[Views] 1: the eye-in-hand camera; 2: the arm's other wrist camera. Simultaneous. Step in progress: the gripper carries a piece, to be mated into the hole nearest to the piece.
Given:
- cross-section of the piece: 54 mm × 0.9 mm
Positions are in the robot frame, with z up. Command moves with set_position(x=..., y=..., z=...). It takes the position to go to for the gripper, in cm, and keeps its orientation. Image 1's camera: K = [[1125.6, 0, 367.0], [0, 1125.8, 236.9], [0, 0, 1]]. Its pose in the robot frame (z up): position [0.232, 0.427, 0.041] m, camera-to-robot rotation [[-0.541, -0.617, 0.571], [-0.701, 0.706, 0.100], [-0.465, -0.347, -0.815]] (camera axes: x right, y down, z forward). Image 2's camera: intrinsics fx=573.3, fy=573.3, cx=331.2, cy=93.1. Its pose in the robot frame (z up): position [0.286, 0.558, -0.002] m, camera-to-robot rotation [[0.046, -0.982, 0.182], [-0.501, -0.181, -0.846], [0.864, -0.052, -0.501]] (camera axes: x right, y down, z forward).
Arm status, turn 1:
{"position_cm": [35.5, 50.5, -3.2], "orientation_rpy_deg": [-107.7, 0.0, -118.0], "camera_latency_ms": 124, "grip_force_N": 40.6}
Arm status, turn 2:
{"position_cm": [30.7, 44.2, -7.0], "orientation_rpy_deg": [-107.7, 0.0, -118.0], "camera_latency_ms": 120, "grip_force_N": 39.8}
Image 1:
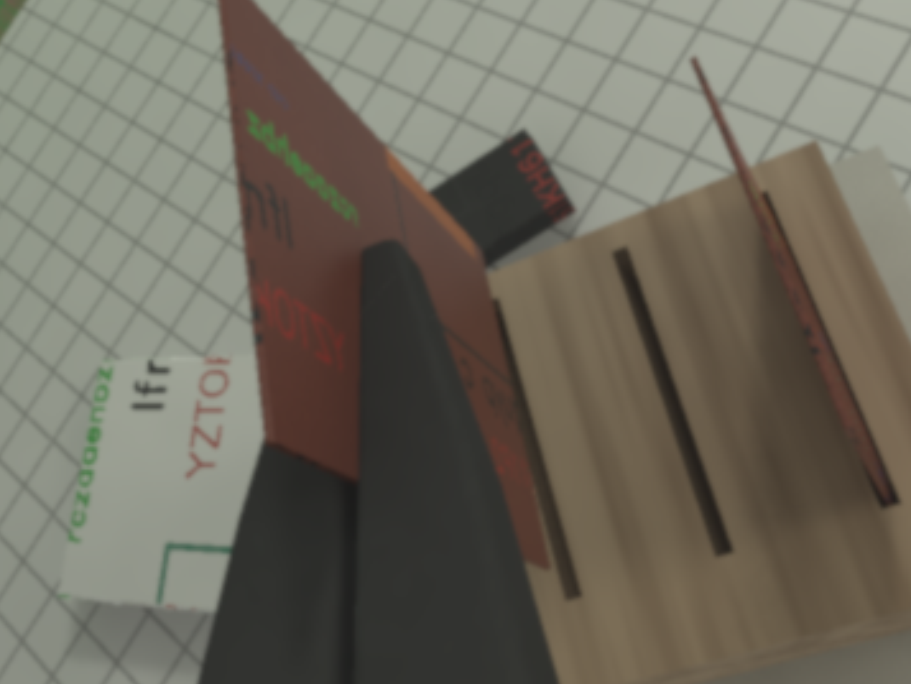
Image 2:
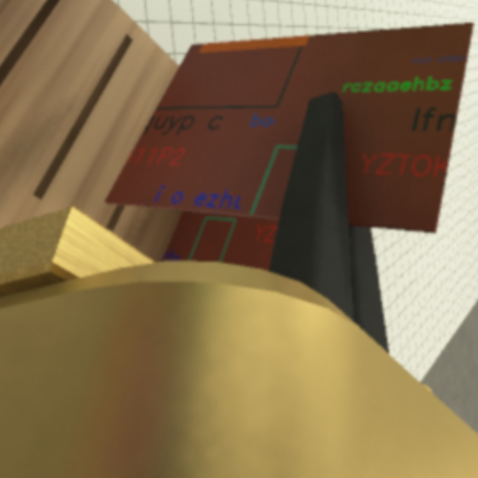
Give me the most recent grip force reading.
39.8 N

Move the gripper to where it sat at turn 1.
set_position(x=35.5, y=50.5, z=-3.2)
